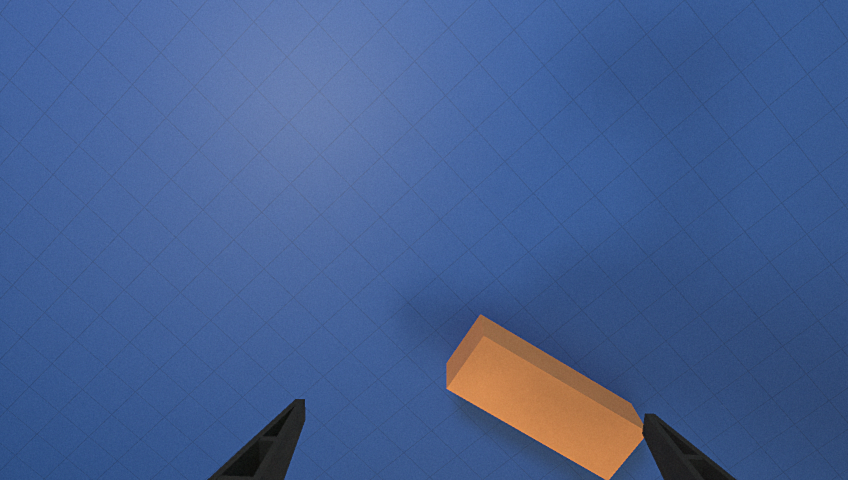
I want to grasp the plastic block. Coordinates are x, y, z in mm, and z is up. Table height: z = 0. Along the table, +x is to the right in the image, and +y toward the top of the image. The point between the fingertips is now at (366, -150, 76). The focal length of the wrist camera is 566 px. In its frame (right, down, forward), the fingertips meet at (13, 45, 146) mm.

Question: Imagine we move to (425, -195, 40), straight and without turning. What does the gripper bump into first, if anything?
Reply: Nothing

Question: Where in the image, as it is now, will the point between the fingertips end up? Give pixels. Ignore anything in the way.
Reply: (641, 478)
